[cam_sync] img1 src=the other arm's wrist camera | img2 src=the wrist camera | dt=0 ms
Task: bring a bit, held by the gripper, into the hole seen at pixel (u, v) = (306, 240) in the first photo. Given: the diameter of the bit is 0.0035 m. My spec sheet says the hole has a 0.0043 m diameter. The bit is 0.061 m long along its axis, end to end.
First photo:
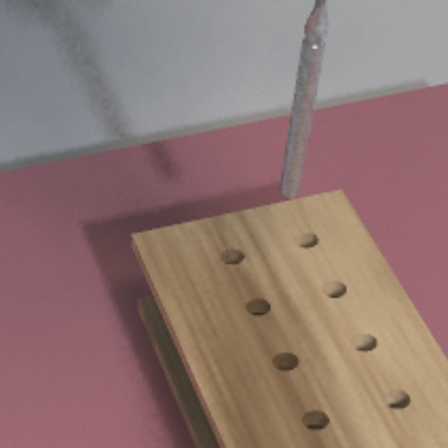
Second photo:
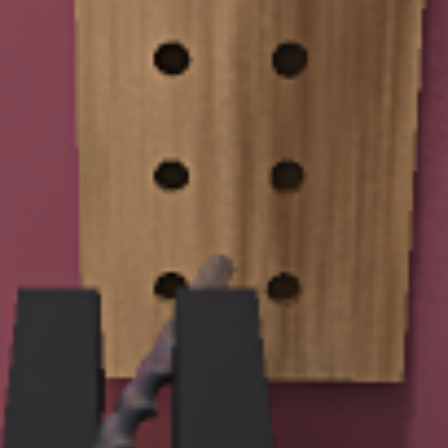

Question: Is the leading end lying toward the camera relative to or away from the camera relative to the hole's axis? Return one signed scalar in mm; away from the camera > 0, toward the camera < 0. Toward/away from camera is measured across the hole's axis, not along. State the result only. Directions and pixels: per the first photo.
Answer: -8
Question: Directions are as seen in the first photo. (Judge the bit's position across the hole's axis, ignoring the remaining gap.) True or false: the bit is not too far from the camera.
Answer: True
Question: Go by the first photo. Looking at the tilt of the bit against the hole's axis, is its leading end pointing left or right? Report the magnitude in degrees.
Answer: left, 7°
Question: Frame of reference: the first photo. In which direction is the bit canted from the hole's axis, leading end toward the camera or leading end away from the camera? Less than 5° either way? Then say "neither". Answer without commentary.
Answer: neither
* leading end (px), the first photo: (289, 192)
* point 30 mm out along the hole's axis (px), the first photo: (310, 94)
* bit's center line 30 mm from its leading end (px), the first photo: (316, 24)
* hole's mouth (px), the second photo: (171, 289)
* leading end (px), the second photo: (218, 269)
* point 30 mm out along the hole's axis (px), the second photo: (160, 360)
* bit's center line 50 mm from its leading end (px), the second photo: (130, 419)
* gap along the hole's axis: 17 mm
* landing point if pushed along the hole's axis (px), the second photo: (219, 237)
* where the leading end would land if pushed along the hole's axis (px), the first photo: (288, 270)
